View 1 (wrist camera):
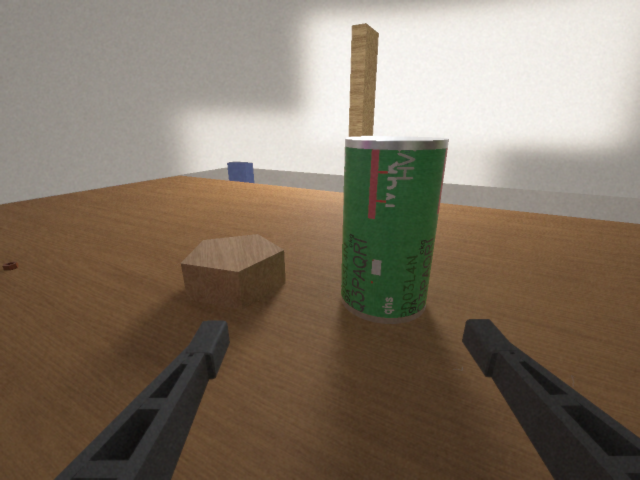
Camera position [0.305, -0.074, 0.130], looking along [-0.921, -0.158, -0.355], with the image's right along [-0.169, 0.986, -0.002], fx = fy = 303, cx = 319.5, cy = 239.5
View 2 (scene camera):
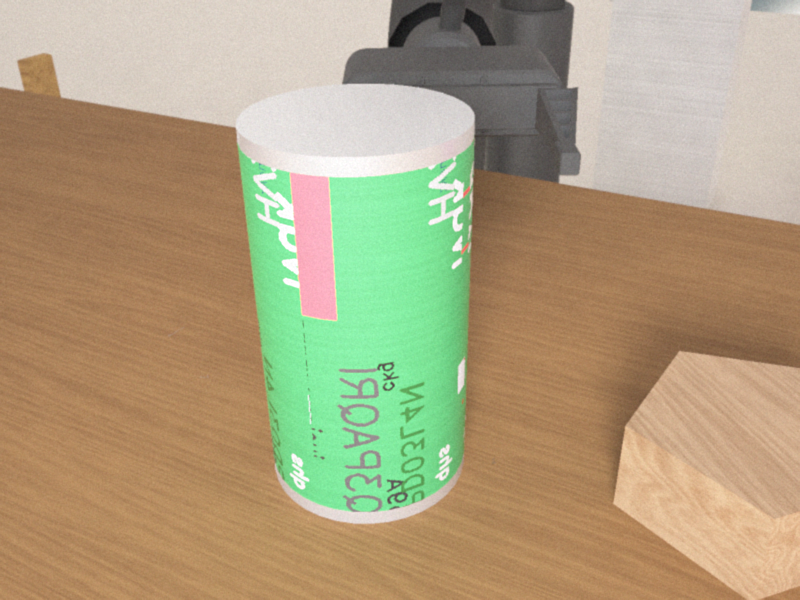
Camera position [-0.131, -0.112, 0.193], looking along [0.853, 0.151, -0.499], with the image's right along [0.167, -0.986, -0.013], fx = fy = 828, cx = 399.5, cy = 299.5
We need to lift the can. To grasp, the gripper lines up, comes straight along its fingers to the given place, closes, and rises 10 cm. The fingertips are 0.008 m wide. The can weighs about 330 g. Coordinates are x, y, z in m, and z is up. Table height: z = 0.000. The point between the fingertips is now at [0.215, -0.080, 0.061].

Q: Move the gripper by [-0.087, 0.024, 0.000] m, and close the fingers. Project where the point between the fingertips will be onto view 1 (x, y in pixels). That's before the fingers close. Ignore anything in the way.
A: [399, 245]

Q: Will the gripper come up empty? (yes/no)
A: yes

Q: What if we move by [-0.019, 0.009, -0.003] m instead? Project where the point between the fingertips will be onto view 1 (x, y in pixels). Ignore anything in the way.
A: [372, 311]

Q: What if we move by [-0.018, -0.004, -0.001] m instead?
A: [340, 305]

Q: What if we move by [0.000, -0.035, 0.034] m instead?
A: [245, 238]

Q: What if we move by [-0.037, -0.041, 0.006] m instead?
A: [268, 265]

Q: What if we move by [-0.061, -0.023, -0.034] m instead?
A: [315, 310]

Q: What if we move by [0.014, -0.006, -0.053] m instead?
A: [322, 467]

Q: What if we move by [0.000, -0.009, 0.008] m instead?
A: [320, 310]

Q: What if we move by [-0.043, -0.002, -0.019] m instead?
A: [348, 309]
